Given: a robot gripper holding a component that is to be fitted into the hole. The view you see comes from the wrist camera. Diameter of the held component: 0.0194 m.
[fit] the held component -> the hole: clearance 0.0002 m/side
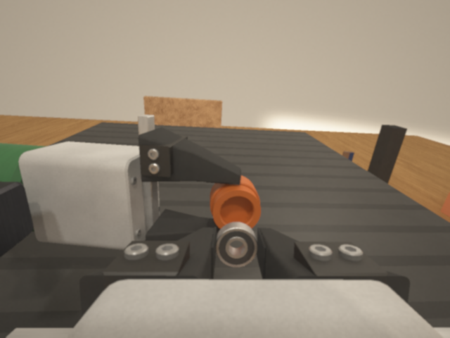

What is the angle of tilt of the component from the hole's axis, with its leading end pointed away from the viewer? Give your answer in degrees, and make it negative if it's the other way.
11
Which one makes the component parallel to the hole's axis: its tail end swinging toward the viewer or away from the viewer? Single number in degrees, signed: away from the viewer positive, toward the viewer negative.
11
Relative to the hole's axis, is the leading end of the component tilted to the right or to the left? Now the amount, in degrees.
right, 3°
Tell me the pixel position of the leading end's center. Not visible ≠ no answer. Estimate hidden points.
(236, 241)
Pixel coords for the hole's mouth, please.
(237, 212)
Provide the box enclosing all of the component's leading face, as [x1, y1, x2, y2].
[216, 222, 255, 259]
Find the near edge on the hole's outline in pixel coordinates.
(233, 197)
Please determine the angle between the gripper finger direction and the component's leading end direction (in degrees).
0°
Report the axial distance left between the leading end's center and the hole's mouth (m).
0.025 m
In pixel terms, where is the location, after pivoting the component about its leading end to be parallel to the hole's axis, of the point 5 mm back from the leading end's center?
(237, 247)
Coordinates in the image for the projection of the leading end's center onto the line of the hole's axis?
(243, 236)
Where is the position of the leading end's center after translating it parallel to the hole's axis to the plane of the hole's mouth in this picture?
(231, 216)
